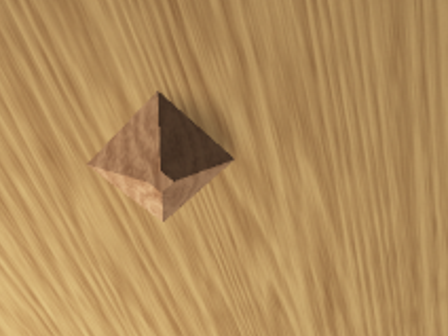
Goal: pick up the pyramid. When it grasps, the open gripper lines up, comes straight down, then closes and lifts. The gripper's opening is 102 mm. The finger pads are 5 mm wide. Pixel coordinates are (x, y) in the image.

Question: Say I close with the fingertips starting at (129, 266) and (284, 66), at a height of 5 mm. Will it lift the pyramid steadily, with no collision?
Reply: No.
